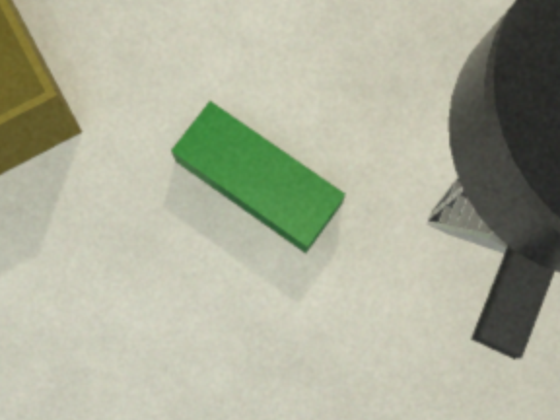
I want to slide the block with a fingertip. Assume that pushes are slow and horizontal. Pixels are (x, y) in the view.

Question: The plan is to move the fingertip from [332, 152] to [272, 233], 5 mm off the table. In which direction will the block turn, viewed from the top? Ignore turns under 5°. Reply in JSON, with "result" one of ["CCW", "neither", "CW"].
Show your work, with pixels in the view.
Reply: In the view, it goes mostly down.
The center of mass is at [258, 177].
The push's line passes right of the center of mass.
Pushing down, right of the center of mass, turns it clockwise.
Answer: {"result": "CW"}
